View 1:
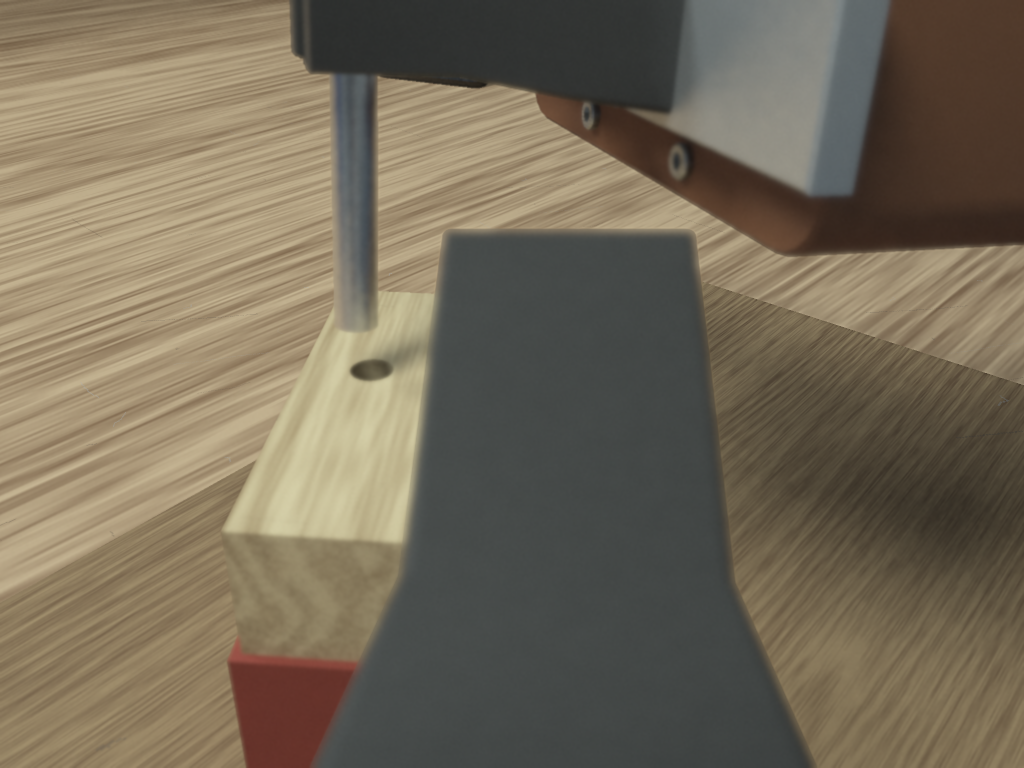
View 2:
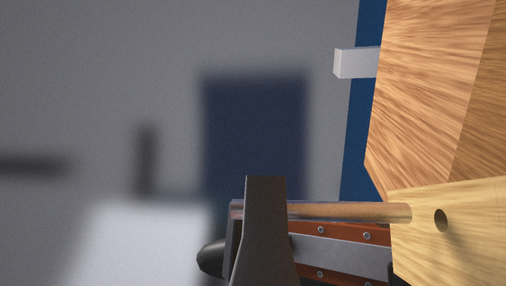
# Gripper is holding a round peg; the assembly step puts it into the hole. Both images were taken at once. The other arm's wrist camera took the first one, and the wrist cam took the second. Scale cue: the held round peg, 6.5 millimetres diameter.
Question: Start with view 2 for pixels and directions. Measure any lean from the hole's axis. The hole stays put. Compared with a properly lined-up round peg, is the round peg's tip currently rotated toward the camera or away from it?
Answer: The tip is rotated 6° away from the camera.

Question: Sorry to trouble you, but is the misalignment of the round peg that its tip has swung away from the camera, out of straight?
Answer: Yes

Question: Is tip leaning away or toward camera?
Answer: away

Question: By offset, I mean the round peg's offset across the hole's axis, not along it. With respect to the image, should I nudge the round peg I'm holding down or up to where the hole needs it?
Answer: down

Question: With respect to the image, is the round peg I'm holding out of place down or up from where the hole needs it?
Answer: up

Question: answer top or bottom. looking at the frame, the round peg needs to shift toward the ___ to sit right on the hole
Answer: bottom

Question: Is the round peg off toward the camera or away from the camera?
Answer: away from the camera

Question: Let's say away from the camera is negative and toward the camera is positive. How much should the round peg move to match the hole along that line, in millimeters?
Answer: +1.4 mm

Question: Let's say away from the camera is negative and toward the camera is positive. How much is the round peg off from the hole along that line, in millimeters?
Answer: -1.4 mm

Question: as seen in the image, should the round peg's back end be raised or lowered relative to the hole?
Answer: it should be raised.
